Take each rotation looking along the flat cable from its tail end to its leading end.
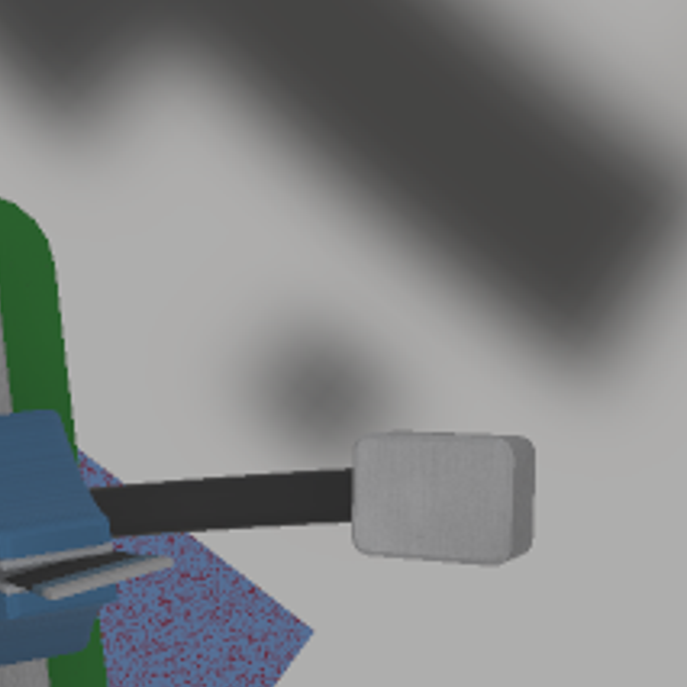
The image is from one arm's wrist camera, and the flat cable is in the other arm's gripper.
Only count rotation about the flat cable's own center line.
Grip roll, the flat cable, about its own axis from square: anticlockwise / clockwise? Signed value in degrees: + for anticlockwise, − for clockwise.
-6
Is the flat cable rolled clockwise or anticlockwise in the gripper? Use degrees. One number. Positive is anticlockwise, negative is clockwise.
-6
